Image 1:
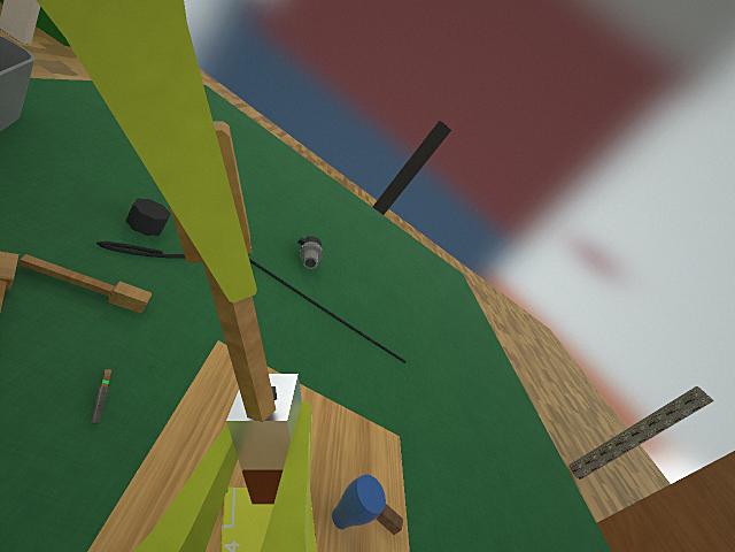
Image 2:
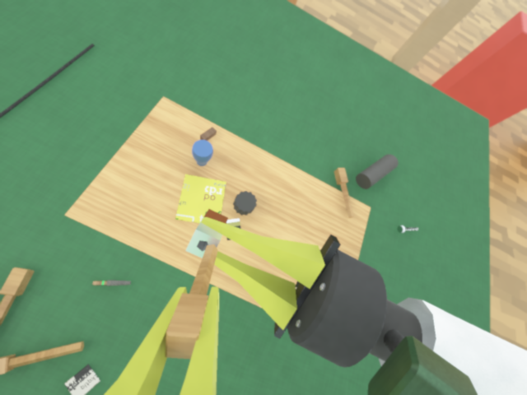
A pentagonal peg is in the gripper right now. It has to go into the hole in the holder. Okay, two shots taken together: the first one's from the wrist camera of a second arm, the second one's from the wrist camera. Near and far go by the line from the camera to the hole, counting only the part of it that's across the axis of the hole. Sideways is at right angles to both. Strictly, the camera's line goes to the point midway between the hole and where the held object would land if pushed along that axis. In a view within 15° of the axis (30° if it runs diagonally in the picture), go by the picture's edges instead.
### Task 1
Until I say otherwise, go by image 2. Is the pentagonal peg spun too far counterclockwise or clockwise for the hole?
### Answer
Counterclockwise
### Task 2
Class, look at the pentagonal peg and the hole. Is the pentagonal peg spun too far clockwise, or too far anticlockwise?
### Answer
anticlockwise
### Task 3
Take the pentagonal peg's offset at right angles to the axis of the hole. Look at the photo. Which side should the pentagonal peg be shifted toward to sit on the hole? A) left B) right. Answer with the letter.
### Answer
A
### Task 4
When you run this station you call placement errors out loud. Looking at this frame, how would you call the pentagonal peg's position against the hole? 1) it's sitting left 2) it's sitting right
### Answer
2
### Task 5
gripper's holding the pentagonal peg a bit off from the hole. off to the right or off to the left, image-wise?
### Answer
to the right
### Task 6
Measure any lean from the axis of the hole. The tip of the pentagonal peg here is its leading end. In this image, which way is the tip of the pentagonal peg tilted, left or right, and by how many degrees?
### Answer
Left, 2.0 degrees
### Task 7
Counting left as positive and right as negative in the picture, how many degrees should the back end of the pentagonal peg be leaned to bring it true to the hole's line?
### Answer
2.0°
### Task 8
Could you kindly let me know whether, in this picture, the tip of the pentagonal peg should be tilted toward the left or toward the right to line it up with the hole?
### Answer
The tip should be tilted toward the right.
